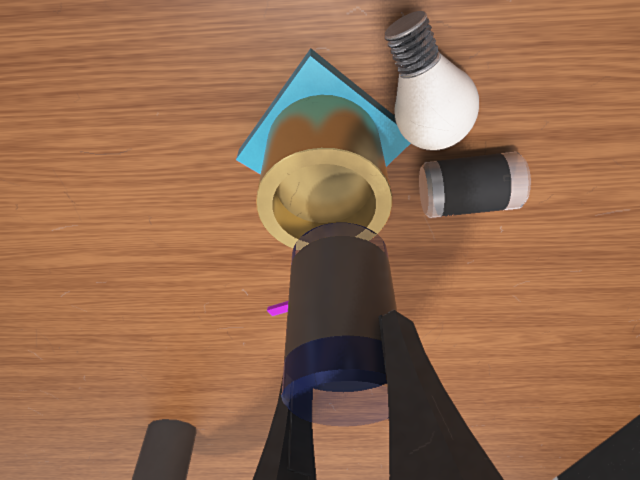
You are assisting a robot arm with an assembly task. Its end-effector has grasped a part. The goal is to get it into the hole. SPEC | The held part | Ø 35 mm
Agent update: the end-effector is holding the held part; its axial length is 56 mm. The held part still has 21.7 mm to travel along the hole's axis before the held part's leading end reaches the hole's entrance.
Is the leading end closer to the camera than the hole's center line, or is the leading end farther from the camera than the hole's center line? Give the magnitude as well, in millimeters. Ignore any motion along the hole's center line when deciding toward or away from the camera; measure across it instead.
Farther, 4 mm
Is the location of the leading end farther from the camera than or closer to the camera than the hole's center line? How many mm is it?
Farther, 4 mm
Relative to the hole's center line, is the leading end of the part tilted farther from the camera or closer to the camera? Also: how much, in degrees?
Closer, 1°
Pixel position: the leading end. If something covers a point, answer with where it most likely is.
[339, 253]
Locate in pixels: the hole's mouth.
[324, 208]
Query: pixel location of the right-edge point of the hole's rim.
[376, 206]
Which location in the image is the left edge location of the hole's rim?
[272, 209]
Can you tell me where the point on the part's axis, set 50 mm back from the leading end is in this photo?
[344, 384]
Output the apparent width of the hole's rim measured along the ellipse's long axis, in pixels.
103 px
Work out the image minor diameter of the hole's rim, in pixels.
80 px
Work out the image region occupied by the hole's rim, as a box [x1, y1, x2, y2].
[272, 164, 375, 244]
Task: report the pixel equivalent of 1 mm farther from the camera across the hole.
1.9
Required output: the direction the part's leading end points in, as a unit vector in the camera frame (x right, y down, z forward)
[0.00, -0.72, 0.70]
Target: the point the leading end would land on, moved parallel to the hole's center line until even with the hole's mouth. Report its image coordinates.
[337, 215]
